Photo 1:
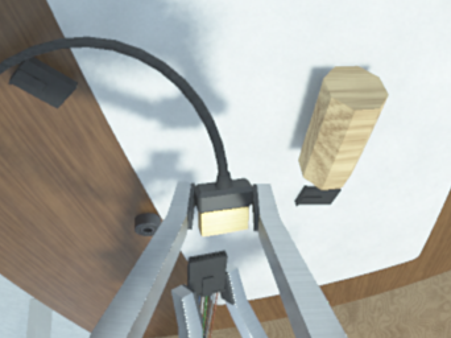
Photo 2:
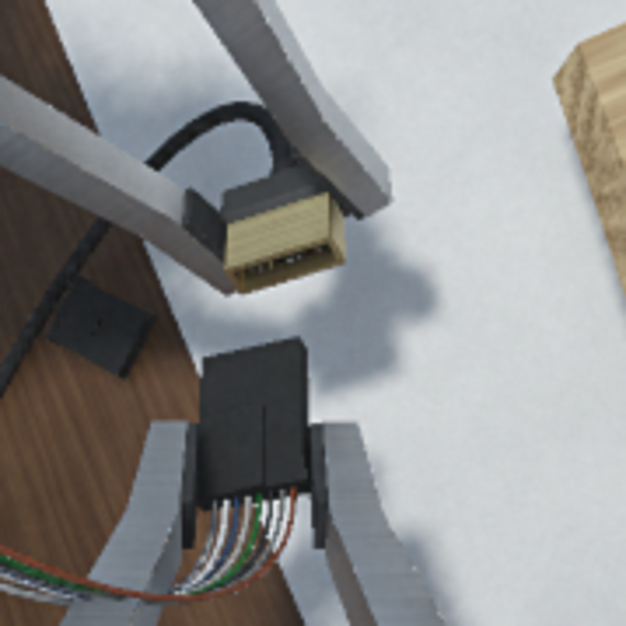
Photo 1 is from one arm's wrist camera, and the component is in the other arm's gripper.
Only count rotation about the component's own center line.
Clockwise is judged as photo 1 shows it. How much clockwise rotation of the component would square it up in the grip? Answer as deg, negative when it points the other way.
-21
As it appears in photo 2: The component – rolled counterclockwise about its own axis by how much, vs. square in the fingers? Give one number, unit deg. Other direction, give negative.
21
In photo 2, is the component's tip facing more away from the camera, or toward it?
away
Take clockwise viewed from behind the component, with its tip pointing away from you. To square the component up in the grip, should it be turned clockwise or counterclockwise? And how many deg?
21° clockwise
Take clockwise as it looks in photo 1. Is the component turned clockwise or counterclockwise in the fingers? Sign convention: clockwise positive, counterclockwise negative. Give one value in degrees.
21
